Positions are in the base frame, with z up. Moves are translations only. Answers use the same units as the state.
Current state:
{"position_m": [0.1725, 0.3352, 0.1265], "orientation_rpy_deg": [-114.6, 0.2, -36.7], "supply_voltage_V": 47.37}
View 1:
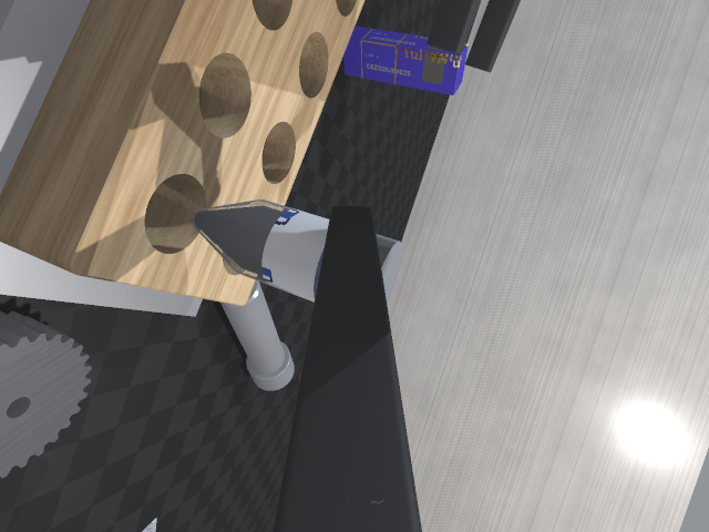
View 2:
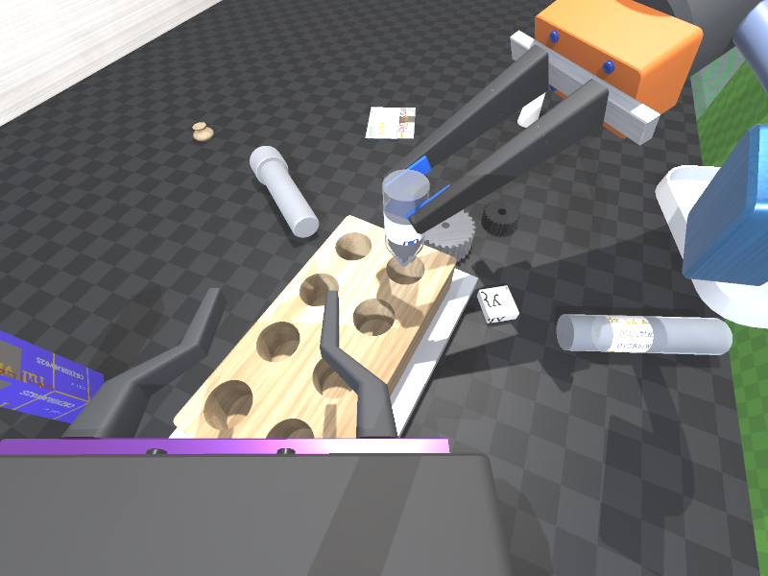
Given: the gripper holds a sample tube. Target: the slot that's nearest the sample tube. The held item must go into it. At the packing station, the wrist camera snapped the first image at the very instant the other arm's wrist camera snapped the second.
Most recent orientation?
[-114.6, 0.2, -36.7]
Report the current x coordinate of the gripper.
0.1725 m
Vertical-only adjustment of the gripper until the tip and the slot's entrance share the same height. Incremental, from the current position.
[0.0000, 0.0000, -0.0070]
